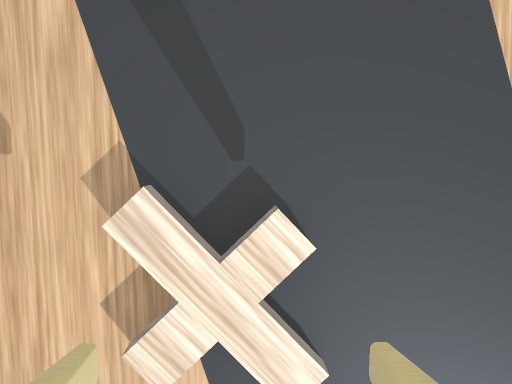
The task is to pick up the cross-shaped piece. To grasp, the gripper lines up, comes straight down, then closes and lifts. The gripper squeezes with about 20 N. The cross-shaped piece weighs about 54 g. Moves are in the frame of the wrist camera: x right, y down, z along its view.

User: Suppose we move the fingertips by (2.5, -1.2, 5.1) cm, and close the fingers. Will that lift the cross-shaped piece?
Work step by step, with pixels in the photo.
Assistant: Open fingertips: (187, 295) and (388, 295)
Their height above the table: 1.0 cm
Way in: a finger hits the cross-shaped piece at (184, 285).
Answer: No

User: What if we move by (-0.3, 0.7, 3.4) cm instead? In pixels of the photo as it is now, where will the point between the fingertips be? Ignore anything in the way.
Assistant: (233, 344)

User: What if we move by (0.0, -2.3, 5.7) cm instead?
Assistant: (241, 271)

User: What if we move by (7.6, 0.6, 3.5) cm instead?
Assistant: (402, 343)
